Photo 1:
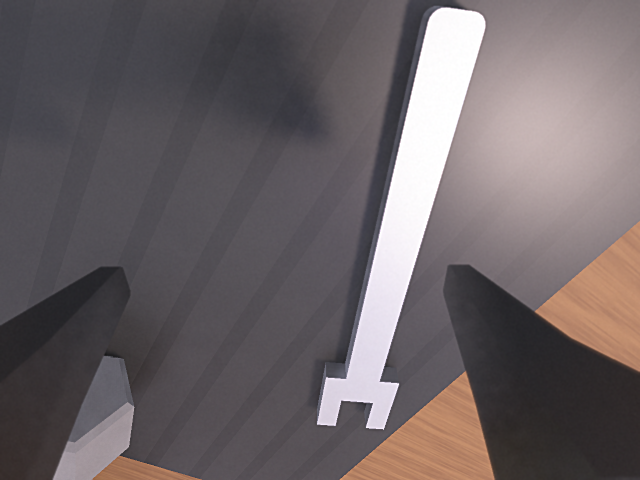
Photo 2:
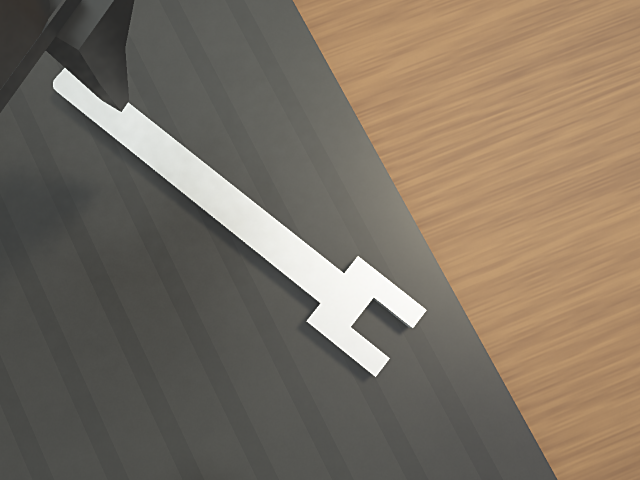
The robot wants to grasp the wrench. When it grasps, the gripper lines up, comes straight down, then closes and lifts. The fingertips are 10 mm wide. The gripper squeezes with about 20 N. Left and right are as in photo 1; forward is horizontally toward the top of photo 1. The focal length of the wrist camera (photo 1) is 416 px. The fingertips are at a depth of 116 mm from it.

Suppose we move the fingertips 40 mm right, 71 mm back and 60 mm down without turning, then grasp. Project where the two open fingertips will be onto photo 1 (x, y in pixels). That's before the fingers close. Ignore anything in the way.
[290, 318] and [471, 317]

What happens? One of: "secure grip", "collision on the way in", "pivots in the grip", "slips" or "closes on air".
secure grip
